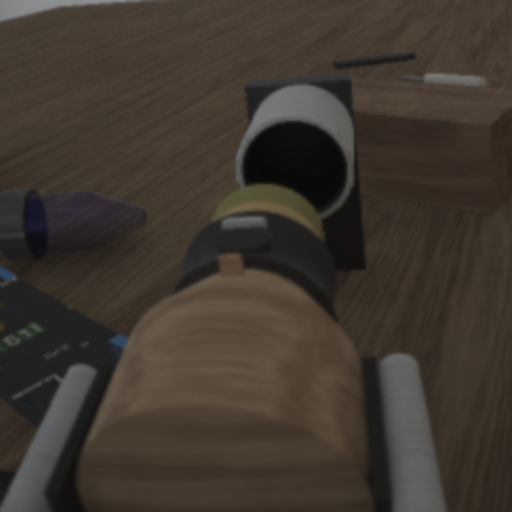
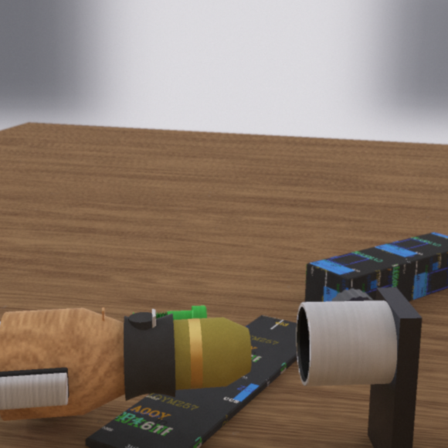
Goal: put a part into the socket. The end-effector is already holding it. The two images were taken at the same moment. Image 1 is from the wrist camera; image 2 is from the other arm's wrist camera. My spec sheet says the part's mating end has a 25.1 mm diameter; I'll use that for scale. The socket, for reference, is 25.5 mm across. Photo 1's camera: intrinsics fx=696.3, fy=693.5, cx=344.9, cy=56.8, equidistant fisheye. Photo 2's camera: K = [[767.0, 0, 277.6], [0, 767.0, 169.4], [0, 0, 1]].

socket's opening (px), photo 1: (294, 171)
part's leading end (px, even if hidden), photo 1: (269, 218)
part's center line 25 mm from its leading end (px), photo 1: (260, 272)
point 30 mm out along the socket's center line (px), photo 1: (284, 220)
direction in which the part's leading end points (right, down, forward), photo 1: [-0.03, -0.22, 0.98]
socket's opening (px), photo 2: (302, 343)
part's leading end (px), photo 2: (248, 349)
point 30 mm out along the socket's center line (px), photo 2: (222, 346)
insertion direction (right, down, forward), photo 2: [0.99, 0.01, 0.15]
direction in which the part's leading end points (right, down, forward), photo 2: [0.99, -0.02, 0.17]
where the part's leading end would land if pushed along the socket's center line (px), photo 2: (300, 348)
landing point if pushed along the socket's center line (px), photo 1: (277, 186)
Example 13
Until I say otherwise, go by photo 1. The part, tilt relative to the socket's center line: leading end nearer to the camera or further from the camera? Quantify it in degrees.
0.8 degrees nearer
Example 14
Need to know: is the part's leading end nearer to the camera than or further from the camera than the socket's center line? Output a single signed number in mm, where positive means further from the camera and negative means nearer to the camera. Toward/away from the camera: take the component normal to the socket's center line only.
5
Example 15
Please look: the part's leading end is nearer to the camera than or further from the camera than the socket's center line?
further
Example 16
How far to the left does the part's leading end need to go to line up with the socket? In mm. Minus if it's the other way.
-3
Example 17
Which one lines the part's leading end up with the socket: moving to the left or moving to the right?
right
